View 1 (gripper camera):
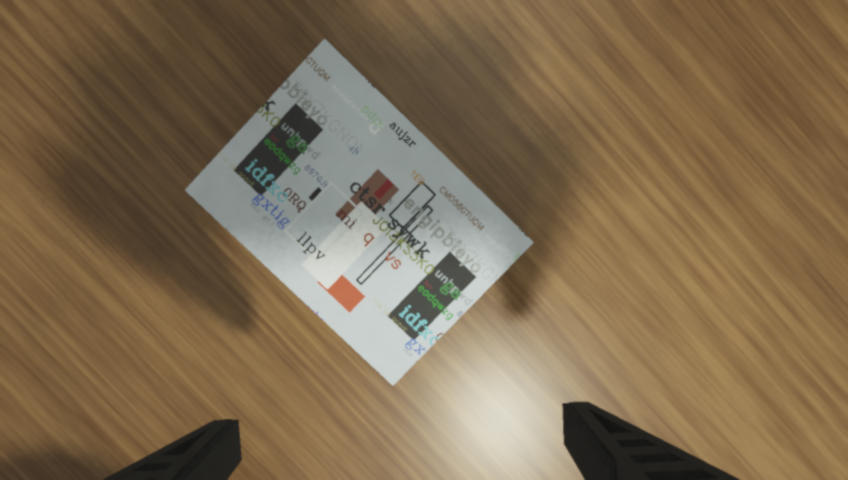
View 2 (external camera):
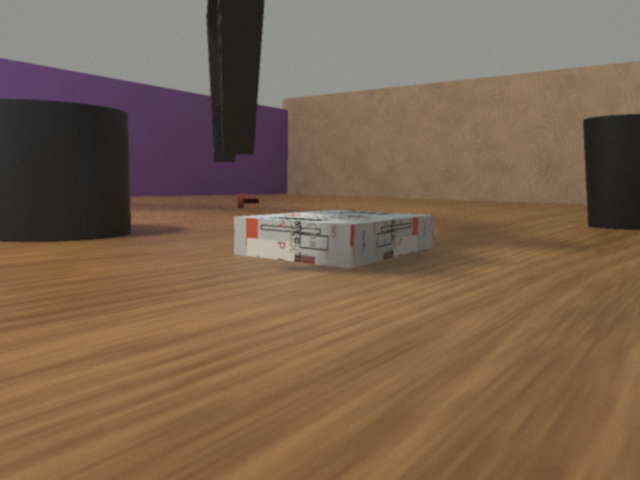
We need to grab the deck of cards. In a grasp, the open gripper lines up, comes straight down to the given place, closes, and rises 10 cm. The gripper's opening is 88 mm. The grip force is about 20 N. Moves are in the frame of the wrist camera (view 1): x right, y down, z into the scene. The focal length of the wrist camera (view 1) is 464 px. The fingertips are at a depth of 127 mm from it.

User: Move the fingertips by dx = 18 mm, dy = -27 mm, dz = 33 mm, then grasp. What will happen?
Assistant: A finger hits the deck of cards on the way in.
